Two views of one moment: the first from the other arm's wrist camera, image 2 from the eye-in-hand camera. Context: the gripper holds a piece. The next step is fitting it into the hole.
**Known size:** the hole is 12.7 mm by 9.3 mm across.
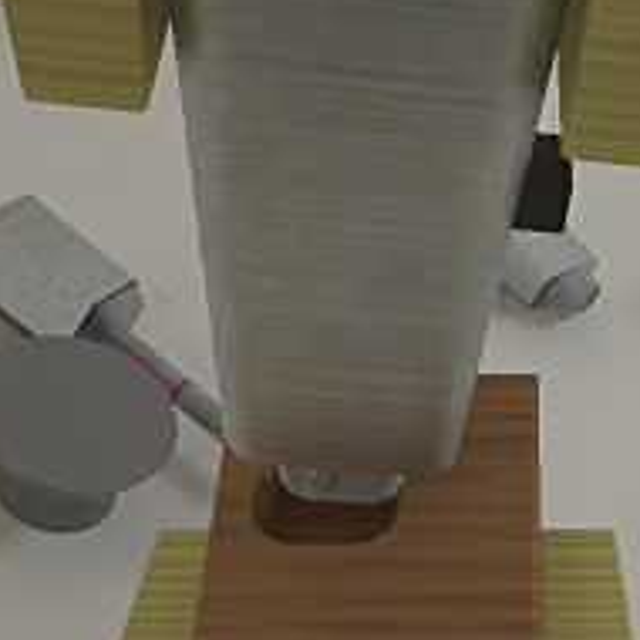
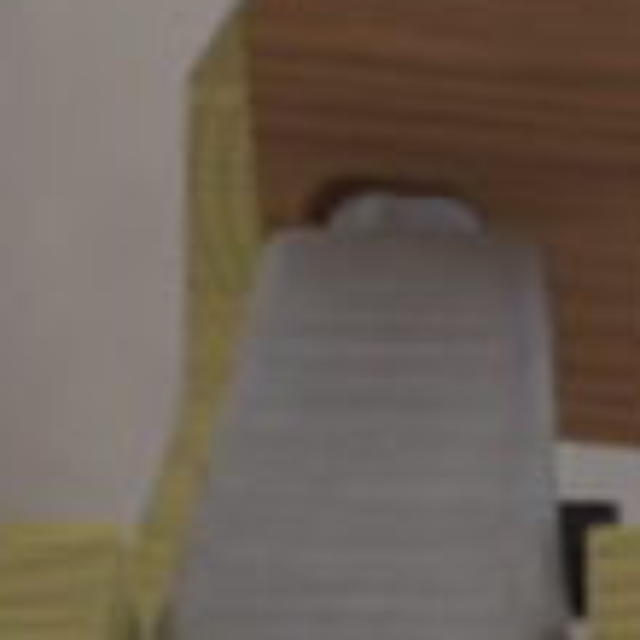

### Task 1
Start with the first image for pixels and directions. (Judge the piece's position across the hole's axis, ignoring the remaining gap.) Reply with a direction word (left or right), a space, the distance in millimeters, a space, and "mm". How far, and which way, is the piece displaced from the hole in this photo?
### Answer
right 1.8 mm

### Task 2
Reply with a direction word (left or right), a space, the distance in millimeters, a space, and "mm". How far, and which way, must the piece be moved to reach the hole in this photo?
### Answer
left 1.8 mm

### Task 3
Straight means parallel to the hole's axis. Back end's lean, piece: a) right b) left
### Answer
a

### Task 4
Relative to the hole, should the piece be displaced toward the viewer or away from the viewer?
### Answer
Toward the viewer

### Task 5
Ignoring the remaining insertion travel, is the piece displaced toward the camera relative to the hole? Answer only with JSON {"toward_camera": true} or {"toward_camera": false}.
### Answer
{"toward_camera": false}

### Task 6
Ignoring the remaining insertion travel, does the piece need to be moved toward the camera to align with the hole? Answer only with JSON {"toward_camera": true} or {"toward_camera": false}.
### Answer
{"toward_camera": true}
